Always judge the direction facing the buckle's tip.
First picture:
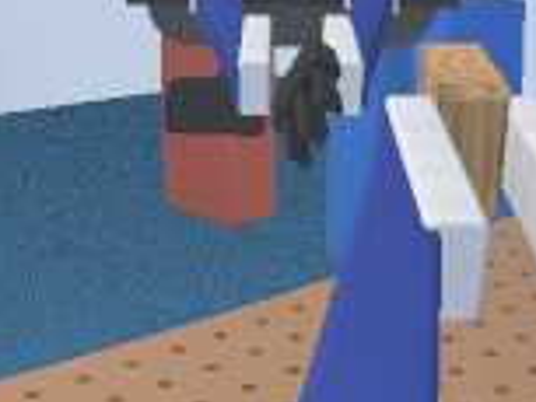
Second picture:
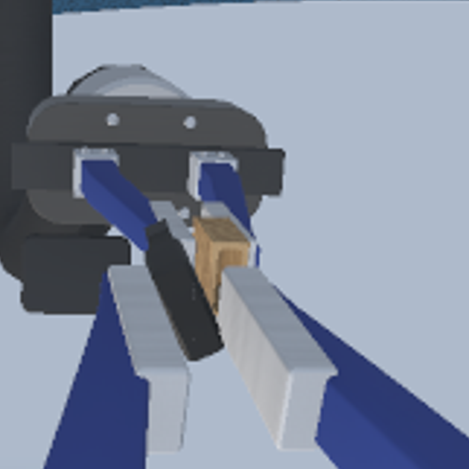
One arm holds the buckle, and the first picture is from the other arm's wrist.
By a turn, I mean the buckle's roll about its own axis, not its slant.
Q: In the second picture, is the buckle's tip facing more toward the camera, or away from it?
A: away
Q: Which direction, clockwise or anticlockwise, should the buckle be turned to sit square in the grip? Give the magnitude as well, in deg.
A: 28.2° anticlockwise
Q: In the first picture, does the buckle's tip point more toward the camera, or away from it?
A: toward
